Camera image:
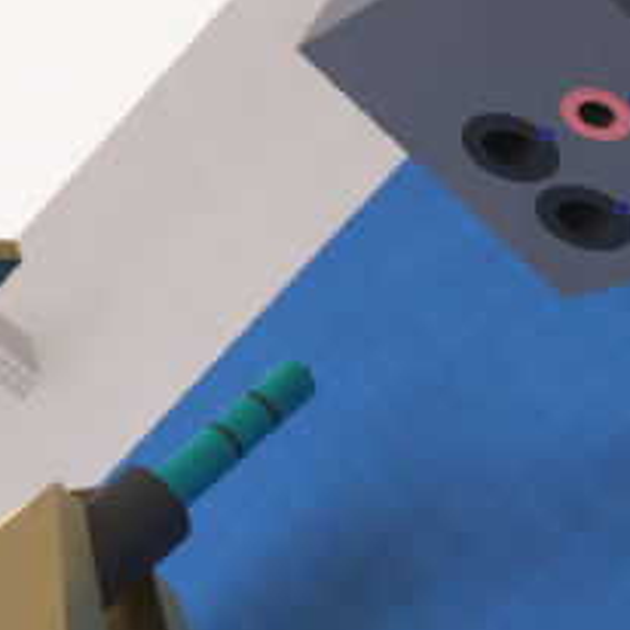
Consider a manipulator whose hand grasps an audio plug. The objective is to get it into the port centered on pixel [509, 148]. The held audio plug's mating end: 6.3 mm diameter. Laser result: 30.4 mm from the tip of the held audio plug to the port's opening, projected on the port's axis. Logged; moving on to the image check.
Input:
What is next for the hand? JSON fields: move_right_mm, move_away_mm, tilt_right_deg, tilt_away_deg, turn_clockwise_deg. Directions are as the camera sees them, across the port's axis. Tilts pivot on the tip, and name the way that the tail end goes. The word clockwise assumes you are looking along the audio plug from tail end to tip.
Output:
{"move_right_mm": 9.1, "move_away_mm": -26.1, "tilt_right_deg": 15, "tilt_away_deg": 9, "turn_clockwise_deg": 0}
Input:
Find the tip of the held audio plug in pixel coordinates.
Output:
[302, 374]
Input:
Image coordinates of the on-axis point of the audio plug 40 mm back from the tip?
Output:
[103, 549]
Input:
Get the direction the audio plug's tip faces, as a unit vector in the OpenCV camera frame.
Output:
[0.74, -0.52, 0.43]
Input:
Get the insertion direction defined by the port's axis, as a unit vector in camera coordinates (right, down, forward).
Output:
[0.54, -0.74, 0.39]
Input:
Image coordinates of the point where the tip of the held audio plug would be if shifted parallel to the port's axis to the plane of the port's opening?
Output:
[393, 216]
